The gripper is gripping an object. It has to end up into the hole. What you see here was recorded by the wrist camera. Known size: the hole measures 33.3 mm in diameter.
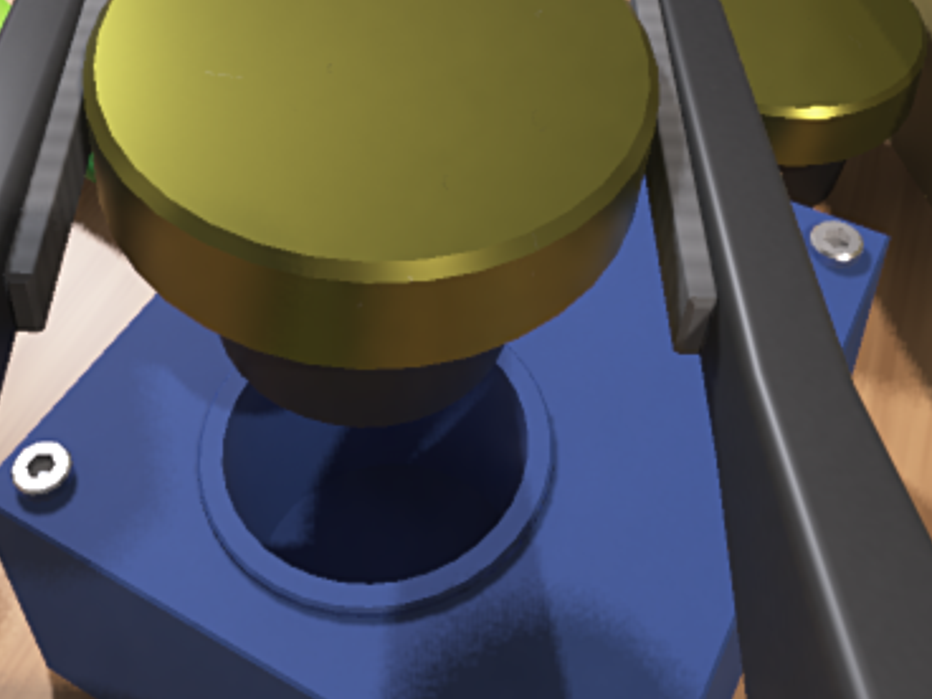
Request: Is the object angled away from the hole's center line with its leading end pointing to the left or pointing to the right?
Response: Left
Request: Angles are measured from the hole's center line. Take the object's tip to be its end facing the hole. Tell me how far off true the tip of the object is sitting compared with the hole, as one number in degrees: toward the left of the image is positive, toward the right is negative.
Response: 5°
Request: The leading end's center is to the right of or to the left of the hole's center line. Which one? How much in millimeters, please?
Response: Right, 0.3 mm
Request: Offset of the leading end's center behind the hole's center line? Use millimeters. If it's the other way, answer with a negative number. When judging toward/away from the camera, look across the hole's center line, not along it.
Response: -2.6
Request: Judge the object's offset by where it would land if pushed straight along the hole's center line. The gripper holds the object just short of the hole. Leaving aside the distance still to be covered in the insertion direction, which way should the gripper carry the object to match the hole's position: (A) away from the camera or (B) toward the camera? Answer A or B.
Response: A
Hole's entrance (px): (375, 438)
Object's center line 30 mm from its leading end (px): (375, 63)
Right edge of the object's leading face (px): (510, 287)
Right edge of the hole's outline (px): (526, 420)
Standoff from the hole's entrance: 27.1 mm
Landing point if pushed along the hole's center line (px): (379, 459)
